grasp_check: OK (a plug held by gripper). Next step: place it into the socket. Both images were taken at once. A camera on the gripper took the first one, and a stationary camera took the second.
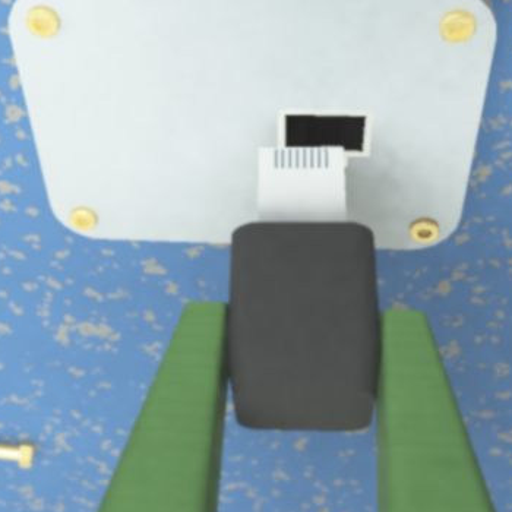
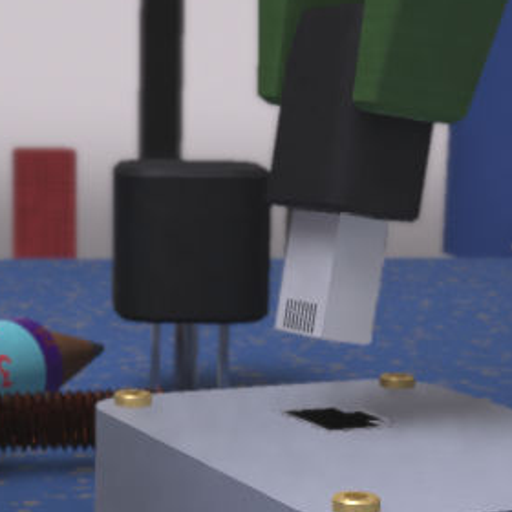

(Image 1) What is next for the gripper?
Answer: Tilt the plug's rear end 2 degrees left and 9 degrees closer to the camera, pivoting on its tip. Move the plug 3.4 mm right and 3.8 mm farther from the camera. Then push it straight in.
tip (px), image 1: [300, 161]
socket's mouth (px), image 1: [324, 132]
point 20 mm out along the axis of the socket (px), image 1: [322, 225]
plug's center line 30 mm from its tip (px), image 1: [303, 348]
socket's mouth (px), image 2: [331, 419]
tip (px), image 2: [321, 337]
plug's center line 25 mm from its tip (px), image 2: [352, 129]
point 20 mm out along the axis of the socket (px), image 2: [337, 258]
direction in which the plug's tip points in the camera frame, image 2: [-0.14, 0.98, 0.12]
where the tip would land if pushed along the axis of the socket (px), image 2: [317, 426]
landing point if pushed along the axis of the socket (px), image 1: [302, 112]
